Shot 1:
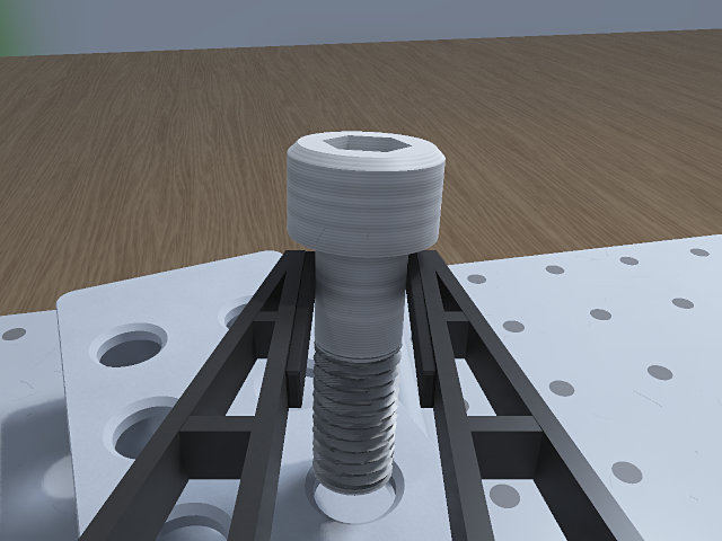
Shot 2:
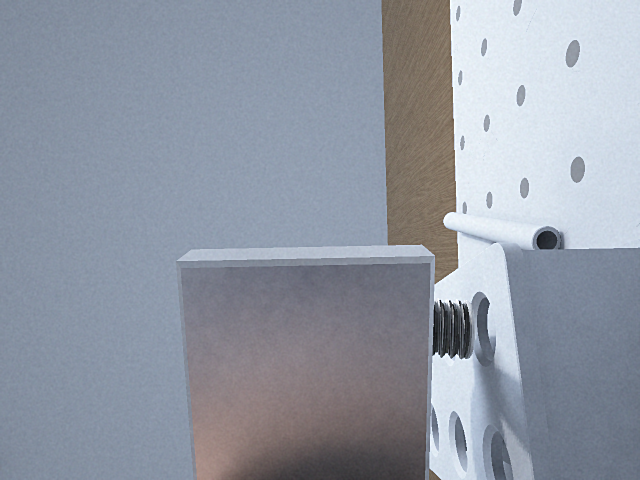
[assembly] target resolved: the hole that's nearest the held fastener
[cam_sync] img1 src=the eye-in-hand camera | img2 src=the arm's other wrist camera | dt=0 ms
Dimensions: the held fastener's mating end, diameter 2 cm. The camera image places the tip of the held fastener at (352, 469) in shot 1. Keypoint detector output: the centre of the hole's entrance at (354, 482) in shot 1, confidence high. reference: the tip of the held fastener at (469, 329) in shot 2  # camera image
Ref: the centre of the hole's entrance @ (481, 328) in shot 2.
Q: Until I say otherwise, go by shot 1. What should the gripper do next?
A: Swing the held fastener's back end 2° to the left and 7° toward the viewer, pivoting on its leading end. Move the held fastener 0.1 cm to the right and 0.1 cm toward the viewer. Then slide it straight in.
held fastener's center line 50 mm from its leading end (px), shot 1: (360, 279)
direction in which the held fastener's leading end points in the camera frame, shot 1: [-0.04, 0.93, 0.37]
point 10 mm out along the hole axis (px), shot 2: (451, 329)
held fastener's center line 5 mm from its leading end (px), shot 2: (453, 328)
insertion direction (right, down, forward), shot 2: [1.00, -0.02, 0.00]
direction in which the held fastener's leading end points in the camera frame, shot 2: [0.99, 0.04, -0.12]
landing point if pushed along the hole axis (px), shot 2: (480, 329)
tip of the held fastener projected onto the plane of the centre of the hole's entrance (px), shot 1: (352, 480)
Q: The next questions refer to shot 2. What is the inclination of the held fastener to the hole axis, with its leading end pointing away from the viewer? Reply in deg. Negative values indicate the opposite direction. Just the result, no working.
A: -6
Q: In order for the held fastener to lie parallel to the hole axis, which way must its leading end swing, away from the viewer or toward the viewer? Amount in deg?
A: away, 6°
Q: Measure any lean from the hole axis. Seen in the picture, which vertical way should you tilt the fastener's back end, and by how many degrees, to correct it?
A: Down, 5°
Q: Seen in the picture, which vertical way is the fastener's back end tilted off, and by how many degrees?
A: Up, 5°
